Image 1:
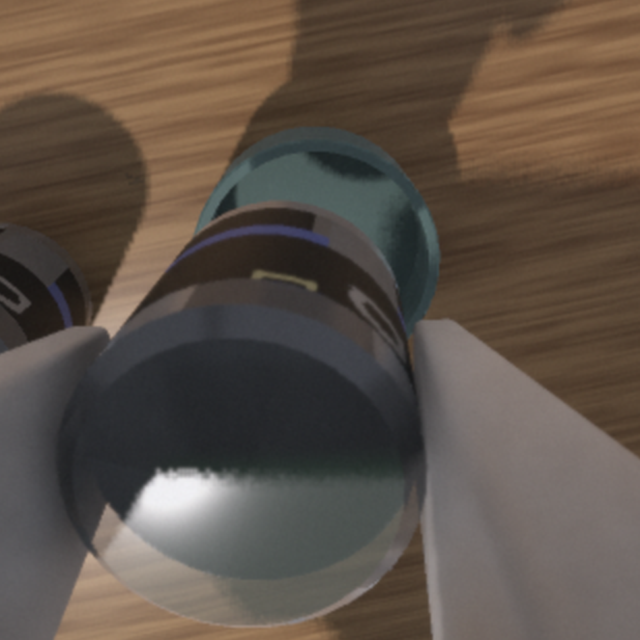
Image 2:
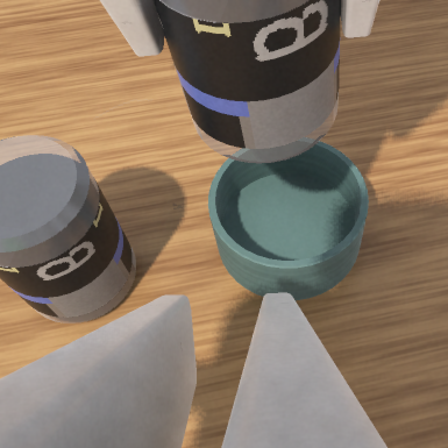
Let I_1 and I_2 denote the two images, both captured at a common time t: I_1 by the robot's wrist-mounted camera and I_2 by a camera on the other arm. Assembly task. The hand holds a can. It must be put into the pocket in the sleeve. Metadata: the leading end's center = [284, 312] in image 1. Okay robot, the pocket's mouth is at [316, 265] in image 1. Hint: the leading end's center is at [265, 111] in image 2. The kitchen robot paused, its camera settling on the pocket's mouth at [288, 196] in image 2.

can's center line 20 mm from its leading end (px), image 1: [268, 376]
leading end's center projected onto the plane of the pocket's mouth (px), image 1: [289, 255]

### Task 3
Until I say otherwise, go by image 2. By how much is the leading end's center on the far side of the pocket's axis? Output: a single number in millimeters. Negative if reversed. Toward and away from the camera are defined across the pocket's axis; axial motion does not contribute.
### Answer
2

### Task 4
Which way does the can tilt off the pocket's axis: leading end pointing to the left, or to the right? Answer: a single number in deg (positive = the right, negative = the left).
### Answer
3.4
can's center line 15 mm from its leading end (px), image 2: [257, 53]
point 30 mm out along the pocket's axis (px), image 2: [286, 112]

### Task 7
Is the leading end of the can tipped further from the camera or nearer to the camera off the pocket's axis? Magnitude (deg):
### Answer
0.5° further

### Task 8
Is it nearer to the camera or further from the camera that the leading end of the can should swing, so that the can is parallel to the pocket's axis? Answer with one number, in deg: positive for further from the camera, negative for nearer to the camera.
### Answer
-0.5
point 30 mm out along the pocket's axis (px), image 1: [319, 329]

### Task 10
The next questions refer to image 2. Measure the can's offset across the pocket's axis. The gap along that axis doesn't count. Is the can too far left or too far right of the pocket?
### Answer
left

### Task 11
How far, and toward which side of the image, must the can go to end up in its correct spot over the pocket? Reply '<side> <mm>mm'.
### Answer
right 4mm
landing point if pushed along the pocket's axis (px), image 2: [270, 191]
